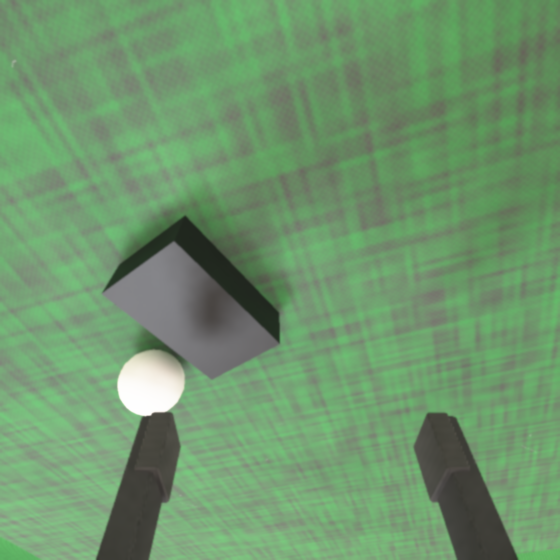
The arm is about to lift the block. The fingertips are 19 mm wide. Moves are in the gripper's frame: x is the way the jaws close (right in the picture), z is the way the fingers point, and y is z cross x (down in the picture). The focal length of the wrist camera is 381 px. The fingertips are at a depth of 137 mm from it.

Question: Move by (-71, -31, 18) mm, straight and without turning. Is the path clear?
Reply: Yes

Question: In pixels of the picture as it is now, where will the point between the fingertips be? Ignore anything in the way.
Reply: (96, 330)
